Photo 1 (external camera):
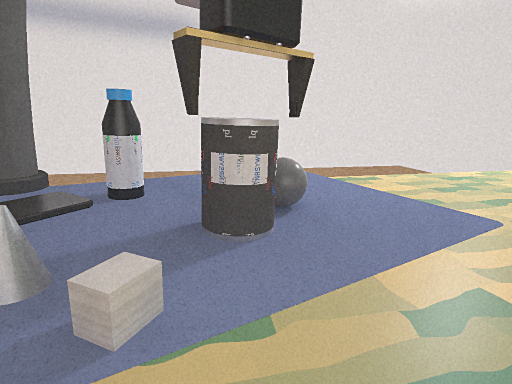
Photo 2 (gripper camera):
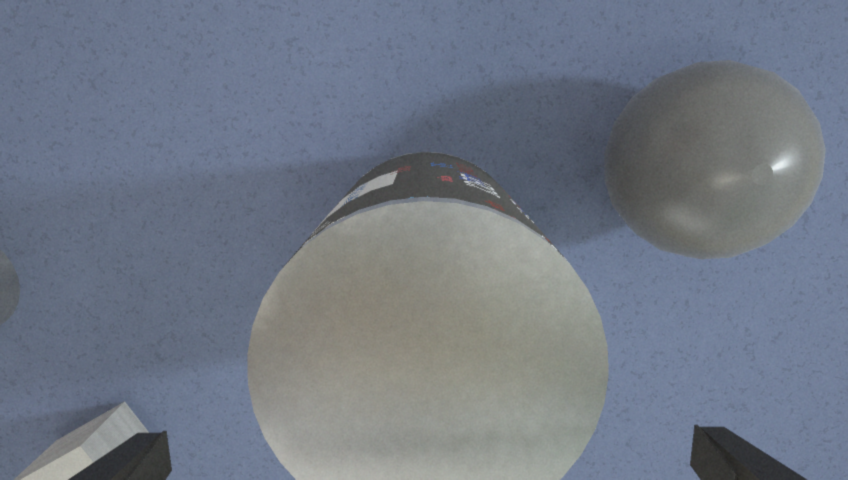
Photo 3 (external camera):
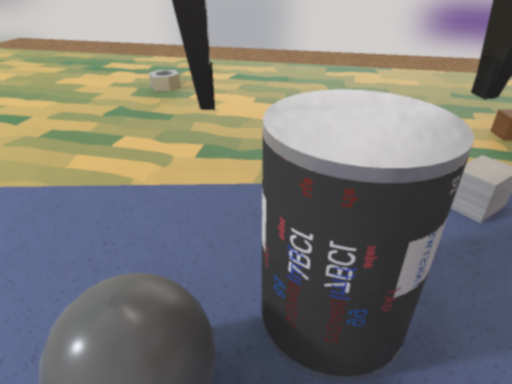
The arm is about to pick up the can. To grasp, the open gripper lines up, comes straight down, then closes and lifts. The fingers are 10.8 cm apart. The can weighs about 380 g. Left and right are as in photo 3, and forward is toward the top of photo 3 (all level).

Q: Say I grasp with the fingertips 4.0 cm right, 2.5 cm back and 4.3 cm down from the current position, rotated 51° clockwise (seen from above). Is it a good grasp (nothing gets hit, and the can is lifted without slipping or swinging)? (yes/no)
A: no
